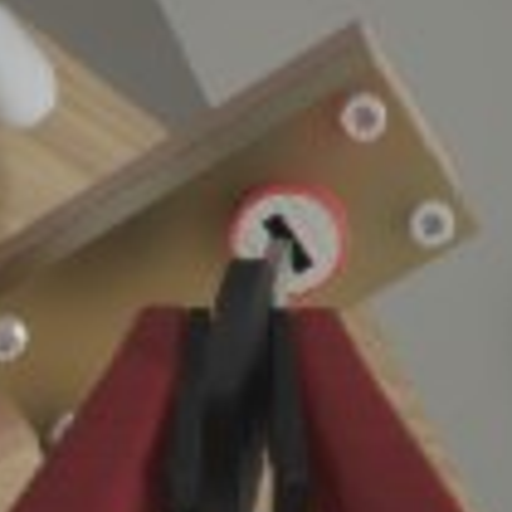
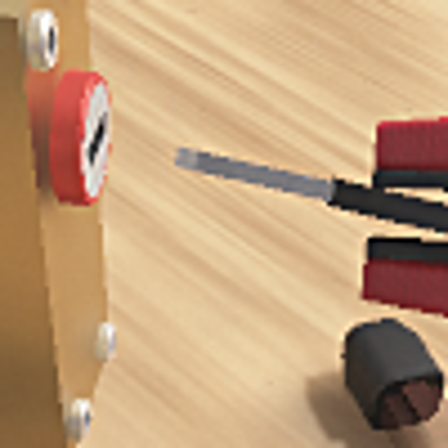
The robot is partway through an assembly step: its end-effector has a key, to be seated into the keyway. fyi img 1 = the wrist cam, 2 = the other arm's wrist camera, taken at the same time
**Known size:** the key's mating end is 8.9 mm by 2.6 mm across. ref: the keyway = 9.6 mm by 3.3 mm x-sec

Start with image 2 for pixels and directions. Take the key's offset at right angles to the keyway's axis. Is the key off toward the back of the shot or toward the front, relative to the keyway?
Toward the front
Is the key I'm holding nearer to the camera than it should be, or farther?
It's nearer than it should be.
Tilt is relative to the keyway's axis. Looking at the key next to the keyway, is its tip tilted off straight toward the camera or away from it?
Its tip is tilted off toward the camera.
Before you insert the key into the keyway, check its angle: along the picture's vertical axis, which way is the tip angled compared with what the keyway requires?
Up
